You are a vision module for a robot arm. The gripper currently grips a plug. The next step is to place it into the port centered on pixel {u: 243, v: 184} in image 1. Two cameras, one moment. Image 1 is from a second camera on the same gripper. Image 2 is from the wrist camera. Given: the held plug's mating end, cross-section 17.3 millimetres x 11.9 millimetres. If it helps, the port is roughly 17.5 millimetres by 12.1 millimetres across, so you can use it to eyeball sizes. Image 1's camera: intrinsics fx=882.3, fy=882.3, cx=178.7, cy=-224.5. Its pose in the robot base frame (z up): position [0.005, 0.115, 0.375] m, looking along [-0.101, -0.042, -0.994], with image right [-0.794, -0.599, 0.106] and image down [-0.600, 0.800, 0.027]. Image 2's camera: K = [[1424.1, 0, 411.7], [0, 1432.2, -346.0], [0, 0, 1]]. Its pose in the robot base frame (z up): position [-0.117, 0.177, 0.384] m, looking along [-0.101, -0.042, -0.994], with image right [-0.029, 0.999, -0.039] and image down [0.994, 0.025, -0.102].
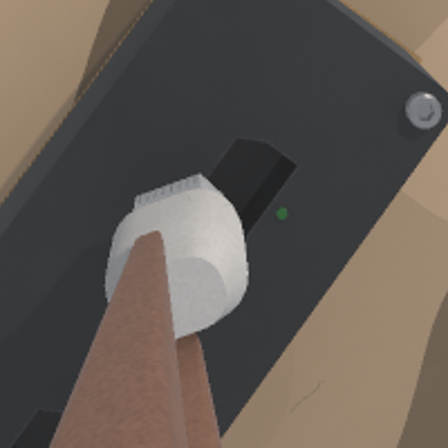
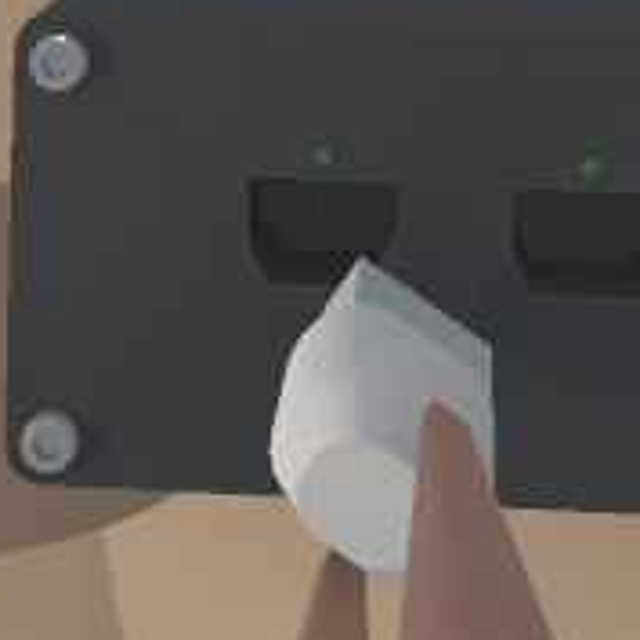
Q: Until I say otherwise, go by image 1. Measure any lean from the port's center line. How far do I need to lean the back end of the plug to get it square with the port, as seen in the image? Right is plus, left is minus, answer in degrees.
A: 2°
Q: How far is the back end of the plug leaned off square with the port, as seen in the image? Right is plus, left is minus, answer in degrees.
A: -2°
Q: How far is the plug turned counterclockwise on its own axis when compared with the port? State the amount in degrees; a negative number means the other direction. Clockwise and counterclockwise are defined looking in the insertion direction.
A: -33
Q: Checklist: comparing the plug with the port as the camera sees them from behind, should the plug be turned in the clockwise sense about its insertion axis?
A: No
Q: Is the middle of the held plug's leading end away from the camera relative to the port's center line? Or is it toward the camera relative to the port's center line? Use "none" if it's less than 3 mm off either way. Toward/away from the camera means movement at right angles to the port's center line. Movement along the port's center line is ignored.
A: none
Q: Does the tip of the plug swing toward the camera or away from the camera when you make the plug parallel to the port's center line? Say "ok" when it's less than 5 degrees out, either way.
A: ok
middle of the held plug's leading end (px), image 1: (179, 217)
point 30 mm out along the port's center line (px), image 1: (262, 268)
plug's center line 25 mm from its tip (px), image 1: (175, 288)
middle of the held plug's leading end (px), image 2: (395, 343)
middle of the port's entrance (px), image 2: (322, 232)
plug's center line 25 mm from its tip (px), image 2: (379, 489)
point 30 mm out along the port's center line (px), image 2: (289, 362)
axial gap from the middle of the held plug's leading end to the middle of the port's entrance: 8 mm
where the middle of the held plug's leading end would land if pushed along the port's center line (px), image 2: (399, 309)
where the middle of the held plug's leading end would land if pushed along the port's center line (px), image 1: (178, 197)
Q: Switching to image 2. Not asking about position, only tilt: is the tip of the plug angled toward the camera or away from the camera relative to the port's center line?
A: toward
